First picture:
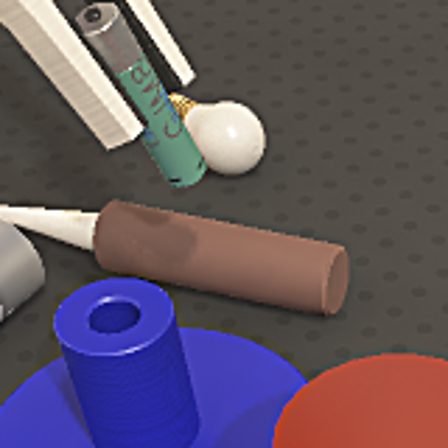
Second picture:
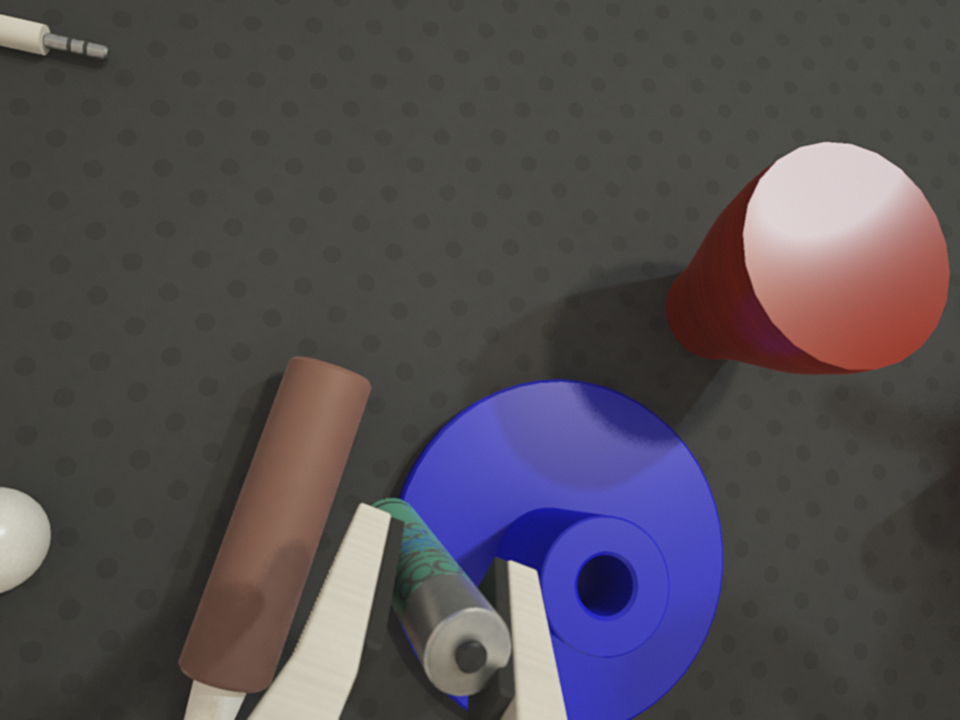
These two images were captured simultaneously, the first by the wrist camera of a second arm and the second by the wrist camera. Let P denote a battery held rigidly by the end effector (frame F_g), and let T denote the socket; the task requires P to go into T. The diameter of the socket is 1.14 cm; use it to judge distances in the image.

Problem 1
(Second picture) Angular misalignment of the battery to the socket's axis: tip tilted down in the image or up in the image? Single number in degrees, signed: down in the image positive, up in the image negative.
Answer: -15

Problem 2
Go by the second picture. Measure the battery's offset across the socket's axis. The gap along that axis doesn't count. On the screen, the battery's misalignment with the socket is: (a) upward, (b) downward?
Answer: (a) upward

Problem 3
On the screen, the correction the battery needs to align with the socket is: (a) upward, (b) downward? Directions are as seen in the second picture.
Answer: (b) downward

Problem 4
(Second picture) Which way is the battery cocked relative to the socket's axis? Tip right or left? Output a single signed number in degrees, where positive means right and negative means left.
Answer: -7
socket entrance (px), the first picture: (113, 314)
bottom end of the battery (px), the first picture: (187, 173)
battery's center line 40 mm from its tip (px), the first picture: (104, 33)
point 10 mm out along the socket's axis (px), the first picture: (103, 279)
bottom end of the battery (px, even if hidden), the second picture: (387, 527)
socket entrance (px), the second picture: (606, 586)
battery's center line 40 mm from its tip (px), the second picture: (458, 637)
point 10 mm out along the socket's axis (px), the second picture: (628, 594)
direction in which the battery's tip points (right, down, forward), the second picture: [-0.33, -0.11, 0.94]
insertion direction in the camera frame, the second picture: [-0.21, 0.15, 0.97]
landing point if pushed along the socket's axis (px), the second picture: (383, 524)
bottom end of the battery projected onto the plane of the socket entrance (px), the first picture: (192, 200)
